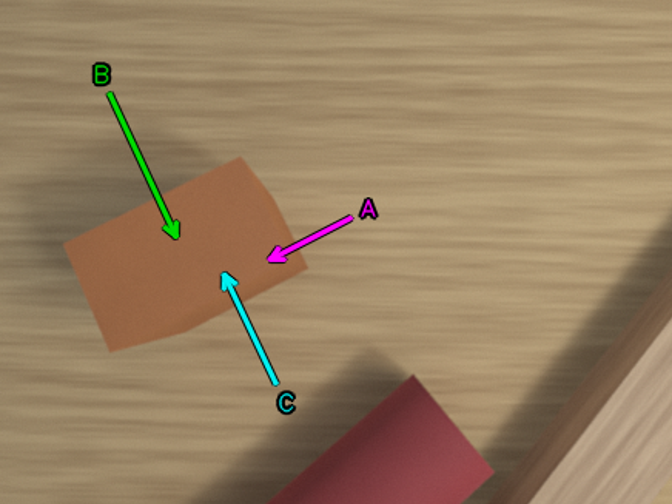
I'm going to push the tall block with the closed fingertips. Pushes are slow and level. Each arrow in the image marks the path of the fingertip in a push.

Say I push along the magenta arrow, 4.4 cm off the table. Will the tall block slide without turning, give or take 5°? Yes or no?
No
